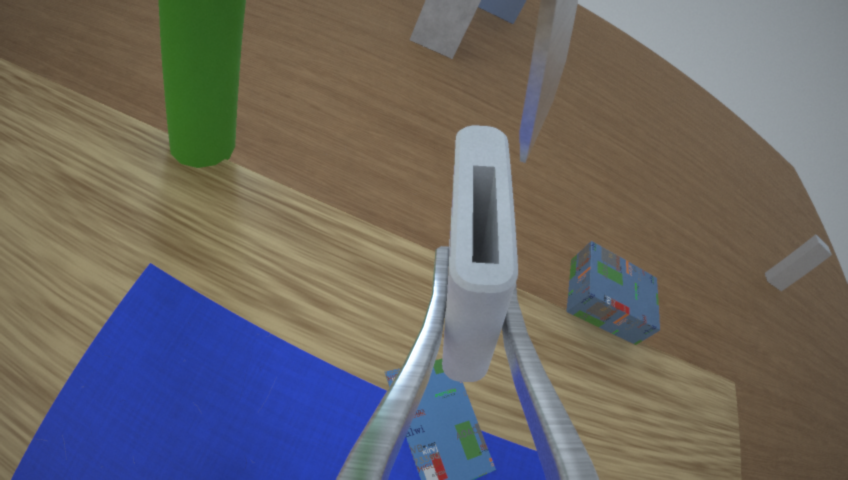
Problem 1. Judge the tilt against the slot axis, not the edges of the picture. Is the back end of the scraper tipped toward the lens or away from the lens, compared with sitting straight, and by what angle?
Toward the lens, 2.4°
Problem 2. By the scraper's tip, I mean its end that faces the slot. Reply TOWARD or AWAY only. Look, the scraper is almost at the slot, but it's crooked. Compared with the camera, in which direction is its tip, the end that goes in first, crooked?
AWAY
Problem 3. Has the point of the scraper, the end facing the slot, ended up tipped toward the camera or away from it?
Away from it
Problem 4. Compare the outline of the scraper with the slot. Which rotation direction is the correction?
Counterclockwise
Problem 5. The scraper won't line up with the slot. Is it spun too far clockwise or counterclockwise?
It's spun 21.3° too far clockwise.
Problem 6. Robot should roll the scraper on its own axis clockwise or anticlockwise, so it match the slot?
anticlockwise
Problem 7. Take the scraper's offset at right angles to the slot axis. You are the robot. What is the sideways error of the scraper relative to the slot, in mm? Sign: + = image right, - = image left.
+7.3 mm
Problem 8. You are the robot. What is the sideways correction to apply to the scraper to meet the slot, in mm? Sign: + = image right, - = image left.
-7.3 mm
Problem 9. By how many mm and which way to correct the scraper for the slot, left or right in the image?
7.3 mm left
